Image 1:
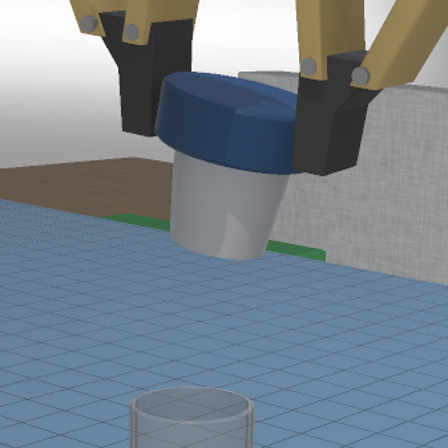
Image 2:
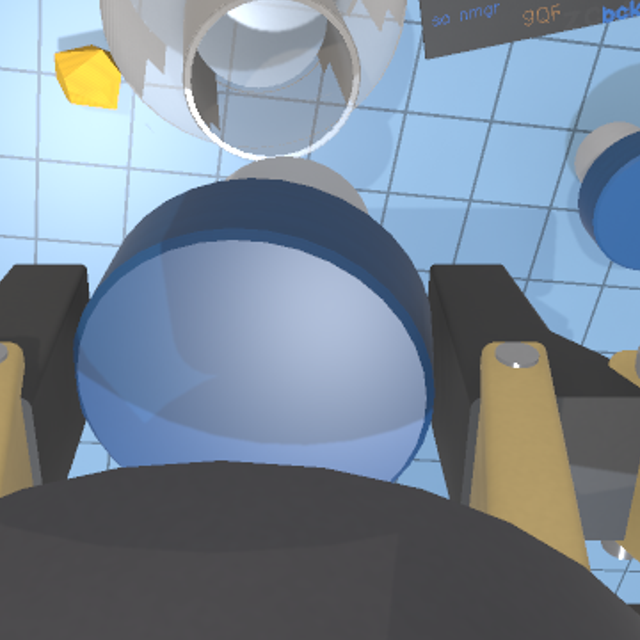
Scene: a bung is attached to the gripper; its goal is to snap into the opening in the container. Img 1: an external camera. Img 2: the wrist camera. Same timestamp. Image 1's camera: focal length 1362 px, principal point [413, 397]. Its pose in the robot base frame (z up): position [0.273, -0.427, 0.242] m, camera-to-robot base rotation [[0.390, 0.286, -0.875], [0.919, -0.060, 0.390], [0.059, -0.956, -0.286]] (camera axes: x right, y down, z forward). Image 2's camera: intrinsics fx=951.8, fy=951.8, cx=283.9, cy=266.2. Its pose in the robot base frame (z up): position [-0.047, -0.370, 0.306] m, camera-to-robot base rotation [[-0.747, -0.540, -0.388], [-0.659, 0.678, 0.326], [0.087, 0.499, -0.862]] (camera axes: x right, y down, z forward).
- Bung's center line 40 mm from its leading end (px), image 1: [243, 106]
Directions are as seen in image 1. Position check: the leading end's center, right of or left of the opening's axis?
Right
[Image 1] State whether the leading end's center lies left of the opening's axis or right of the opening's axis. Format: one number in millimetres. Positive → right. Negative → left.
6
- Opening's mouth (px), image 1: [192, 403]
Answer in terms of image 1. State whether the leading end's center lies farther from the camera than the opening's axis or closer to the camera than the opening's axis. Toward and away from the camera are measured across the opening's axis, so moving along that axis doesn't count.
Farther
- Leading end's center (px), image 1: [217, 242]
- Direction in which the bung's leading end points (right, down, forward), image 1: [-0.24, 0.90, 0.37]
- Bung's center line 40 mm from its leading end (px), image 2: [253, 378]
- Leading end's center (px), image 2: [288, 234]
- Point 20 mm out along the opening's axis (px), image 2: [280, 117]
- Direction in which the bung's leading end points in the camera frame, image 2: [0.12, -0.49, 0.86]
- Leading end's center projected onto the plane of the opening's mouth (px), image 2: [267, 128]
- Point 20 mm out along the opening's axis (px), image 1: [193, 337]
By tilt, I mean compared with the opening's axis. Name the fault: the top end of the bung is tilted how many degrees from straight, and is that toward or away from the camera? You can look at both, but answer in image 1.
7 degrees toward the camera
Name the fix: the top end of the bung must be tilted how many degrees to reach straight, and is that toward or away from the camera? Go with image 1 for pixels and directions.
7 degrees away from the camera
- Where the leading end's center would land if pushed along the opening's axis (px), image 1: [214, 396]
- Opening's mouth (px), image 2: [272, 80]
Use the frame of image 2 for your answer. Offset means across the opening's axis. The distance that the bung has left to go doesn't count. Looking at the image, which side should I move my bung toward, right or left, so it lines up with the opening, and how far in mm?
Right, 3 mm
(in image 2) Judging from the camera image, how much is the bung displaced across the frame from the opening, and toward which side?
3 mm toward the left
